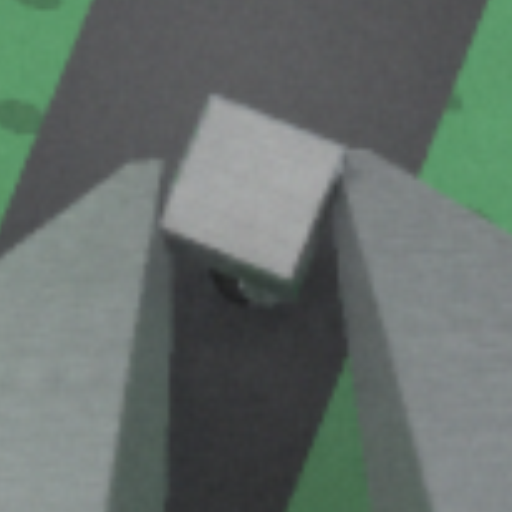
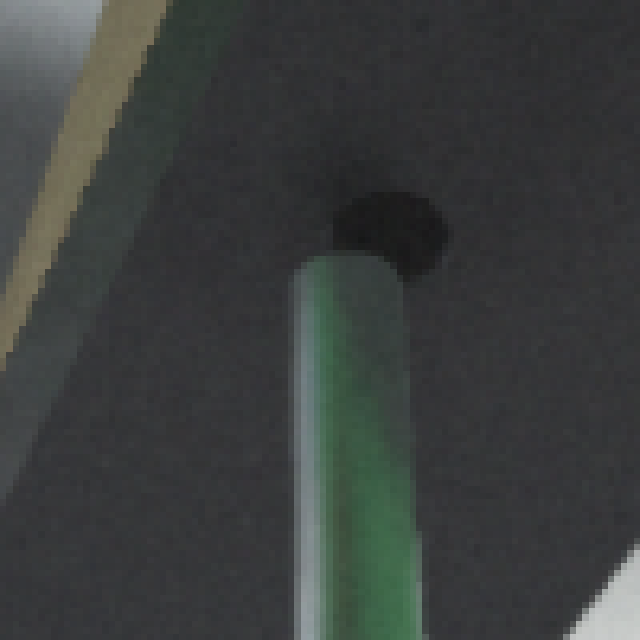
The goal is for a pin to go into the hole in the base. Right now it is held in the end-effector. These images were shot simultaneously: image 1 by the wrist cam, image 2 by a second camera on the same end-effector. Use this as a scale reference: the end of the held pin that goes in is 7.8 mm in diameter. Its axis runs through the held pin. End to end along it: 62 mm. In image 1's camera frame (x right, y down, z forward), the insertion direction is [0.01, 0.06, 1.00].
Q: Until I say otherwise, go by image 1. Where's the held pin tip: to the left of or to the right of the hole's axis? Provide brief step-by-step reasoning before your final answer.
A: Tip at [267, 275], hole at [244, 272]
Gap along the axis ≈ 5.5 mm
Pushed straight in, it lands at [267, 273]
Its miss has a component of 23.3 px to the right
Scale that way ≈ 7.55 px/mm
Offset = 23.3 / 7.55 = 3.1 mm
Answer: Right
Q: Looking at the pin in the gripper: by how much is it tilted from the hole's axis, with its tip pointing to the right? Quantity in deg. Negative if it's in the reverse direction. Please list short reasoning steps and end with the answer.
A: Tip at [267, 275]
50 mm back along its center line: [255, 209]
If it were straight, that would be at [269, 289]
The difference has a component of 14.0 px to the left
At about 10.2 px/mm, that's 14.0 / 10.2 = 1.4 mm
Its tail end leans asin(1.4 / 50) = 2° that way, so its tip points to the right
Answer: 2
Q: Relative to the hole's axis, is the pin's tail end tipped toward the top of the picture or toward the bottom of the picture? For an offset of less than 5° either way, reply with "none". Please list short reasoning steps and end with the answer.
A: Tip at [267, 275]
50 mm back along its center line: [255, 209]
If it were straight, that would be at [269, 289]
The difference has a component of 79.2 px toward the top of the picture
At about 10.23 px/mm, that's 79.2 / 10.23 = 7.7 mm
Its tail end leans asin(7.7 / 50) = 9° that way, so its tip points toward the bottom of the picture
Answer: Up
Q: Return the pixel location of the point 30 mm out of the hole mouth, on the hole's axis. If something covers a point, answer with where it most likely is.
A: [241, 279]
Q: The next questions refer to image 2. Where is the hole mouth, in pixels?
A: [388, 242]
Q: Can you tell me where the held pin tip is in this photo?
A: [346, 289]
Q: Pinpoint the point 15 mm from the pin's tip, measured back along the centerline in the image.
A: [353, 463]
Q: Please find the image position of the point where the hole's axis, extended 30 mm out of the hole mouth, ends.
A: [399, 551]
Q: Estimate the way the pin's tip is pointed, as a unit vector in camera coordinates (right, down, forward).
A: [-0.08, -0.77, 0.64]
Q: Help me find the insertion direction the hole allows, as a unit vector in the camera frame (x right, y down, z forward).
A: [-0.07, -0.66, 0.75]
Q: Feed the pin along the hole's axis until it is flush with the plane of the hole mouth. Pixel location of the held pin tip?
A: [345, 239]
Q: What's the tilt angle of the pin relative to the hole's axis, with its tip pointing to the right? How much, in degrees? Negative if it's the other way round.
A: -1
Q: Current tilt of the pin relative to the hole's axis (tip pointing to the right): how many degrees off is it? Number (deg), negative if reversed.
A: -1
